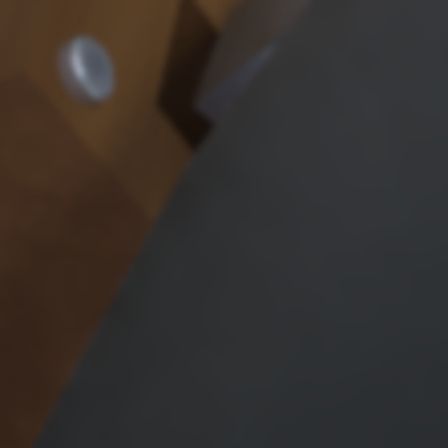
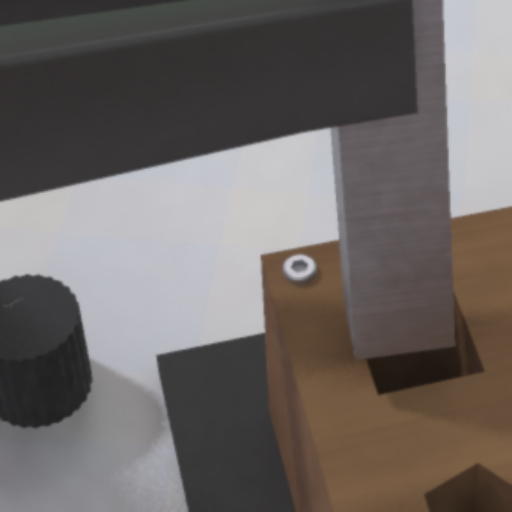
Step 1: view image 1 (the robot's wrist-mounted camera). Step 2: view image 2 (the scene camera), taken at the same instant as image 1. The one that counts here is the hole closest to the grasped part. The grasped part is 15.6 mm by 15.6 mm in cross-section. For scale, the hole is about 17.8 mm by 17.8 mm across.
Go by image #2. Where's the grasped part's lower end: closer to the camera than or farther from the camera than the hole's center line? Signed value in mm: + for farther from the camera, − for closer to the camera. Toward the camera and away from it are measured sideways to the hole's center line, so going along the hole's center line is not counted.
-1.3
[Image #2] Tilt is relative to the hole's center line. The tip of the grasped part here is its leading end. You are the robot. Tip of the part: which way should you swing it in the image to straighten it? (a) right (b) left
b
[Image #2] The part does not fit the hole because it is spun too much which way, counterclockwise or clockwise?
clockwise
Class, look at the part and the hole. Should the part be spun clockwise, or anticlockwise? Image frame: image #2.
anticlockwise
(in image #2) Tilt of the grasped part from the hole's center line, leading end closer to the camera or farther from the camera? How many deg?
closer, 15 degrees
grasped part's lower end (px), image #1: (272, 108)
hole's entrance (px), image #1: (219, 106)
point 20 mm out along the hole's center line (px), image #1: (406, 28)
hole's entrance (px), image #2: (416, 340)
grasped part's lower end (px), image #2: (398, 323)
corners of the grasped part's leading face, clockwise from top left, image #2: (344, 301), (438, 289), (455, 346), (355, 359)
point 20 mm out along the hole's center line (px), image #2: (421, 260)
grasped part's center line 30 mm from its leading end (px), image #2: (389, 161)
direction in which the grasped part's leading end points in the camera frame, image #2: [0.02, 0.86, 0.51]
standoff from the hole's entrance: 5.9 mm
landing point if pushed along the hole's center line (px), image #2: (397, 345)
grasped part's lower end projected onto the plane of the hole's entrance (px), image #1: (217, 131)
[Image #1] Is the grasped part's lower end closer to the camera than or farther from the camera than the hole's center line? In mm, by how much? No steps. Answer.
closer, 2.6 mm
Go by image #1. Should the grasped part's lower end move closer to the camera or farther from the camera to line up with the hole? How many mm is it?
farther, 2.6 mm
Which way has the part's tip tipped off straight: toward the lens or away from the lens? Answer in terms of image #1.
Away from the lens, by 9°.
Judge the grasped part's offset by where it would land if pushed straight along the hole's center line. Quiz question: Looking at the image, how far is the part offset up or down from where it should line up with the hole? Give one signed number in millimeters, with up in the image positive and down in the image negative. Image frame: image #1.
-2.1 mm
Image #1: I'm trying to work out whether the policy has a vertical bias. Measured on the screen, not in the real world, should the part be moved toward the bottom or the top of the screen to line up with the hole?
Top
